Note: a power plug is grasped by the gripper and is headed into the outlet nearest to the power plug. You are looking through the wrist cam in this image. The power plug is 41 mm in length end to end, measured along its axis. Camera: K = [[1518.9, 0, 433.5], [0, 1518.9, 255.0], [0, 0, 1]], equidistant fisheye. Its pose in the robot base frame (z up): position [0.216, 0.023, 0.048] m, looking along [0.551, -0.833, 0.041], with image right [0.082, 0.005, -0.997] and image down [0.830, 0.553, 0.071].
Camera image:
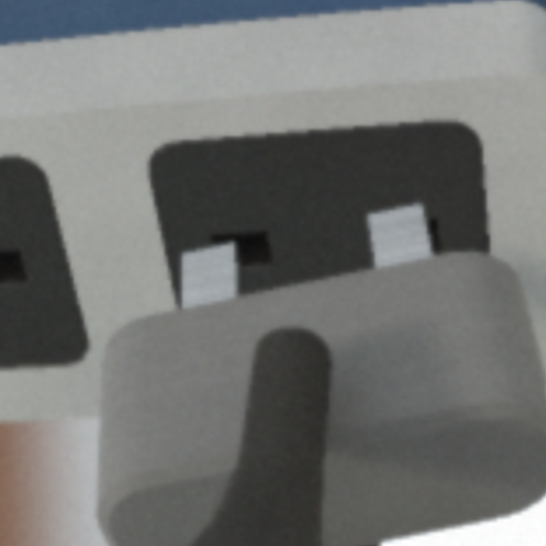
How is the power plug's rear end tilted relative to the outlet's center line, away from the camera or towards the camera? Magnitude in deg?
away, 5 degrees

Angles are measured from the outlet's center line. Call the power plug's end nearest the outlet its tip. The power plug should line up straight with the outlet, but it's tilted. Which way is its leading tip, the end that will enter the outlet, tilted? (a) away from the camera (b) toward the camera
b

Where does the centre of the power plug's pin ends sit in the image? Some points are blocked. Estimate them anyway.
(304, 239)

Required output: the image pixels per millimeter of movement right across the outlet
7.7

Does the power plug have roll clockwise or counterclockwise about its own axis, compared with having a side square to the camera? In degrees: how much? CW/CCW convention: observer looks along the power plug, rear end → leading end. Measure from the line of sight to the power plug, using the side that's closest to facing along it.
counterclockwise, 8 degrees

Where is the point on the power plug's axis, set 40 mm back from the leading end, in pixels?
(331, 497)

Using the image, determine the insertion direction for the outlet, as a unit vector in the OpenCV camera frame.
[-0.01, -0.55, 0.83]

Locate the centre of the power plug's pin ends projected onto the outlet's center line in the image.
(317, 323)

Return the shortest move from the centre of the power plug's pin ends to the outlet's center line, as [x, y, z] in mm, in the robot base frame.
[12.1, 0.0, 0.0]

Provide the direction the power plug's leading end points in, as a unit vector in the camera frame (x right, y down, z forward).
[-0.13, -0.63, 0.77]

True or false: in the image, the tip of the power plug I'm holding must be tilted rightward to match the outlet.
True

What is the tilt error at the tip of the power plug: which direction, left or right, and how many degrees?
Left, 8°

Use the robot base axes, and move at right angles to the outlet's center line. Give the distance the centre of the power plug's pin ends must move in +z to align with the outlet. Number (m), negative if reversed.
0.0000

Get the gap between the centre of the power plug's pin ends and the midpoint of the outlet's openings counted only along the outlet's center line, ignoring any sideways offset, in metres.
0.0172 m

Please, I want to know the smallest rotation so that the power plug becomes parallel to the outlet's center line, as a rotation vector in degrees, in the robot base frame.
[7, 0, 6]

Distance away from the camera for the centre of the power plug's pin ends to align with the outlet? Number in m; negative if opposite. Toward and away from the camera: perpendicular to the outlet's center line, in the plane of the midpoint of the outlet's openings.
0.0118

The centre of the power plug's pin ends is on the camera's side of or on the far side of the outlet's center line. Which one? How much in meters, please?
camera's side, 0.0118 m

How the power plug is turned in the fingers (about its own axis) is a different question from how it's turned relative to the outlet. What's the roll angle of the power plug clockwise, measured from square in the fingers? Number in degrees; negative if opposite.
0

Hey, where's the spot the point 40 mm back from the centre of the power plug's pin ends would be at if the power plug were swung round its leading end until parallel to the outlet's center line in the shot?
(277, 470)

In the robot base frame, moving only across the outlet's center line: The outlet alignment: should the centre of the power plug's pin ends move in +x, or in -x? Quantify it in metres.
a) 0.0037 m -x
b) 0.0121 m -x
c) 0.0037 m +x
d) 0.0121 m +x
d

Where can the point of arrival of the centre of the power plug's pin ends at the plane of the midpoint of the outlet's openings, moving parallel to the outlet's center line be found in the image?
(313, 164)

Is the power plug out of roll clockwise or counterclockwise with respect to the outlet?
counterclockwise

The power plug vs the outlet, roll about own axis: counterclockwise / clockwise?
counterclockwise

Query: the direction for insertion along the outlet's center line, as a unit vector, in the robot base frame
[0.00, -1.00, 0.00]

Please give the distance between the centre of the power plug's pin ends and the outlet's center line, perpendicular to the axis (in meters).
0.0121 m
